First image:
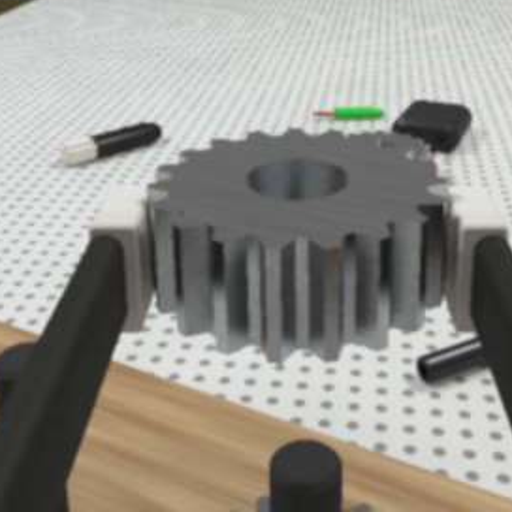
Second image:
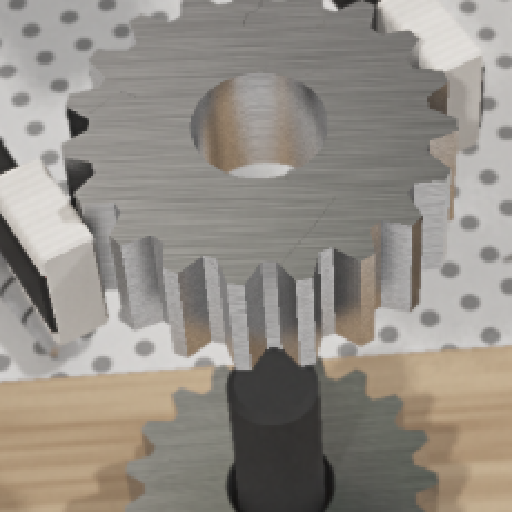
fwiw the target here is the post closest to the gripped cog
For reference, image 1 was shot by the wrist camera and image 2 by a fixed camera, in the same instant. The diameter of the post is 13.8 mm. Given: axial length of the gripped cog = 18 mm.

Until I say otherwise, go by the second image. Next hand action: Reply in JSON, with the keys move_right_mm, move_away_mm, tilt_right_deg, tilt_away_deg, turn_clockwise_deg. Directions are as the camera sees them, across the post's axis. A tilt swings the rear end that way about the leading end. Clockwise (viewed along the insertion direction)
{"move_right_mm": -0.9, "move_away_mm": -1.2, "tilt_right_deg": 0, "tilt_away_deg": 0, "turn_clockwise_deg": 0}
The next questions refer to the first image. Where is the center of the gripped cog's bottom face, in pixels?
(298, 276)
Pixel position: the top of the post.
(305, 460)
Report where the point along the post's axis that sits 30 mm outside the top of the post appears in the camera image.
(306, 318)
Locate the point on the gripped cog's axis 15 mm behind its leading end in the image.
(297, 195)
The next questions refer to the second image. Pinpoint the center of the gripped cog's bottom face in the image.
(265, 213)
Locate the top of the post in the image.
(272, 381)
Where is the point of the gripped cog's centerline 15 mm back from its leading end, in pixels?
(260, 140)
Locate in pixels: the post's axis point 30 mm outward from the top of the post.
(262, 260)
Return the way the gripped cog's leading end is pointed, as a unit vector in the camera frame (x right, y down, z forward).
[0.01, 0.58, 0.82]
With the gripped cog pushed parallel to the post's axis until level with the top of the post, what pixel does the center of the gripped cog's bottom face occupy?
(277, 374)
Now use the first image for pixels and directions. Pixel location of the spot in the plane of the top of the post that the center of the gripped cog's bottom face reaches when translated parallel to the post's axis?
(298, 463)
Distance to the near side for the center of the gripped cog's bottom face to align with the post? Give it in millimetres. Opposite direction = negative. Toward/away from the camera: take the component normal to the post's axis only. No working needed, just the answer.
-0.7
